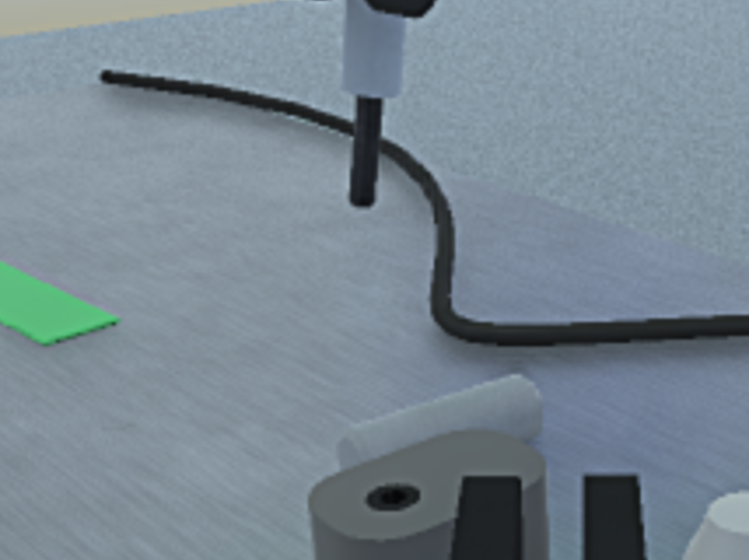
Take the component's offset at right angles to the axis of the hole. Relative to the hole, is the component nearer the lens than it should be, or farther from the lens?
Nearer

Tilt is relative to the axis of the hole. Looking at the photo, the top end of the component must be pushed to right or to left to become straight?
left

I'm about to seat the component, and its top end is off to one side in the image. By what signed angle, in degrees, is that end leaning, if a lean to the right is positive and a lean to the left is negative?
9°

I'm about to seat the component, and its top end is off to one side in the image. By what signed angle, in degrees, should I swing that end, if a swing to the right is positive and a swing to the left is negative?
-9°
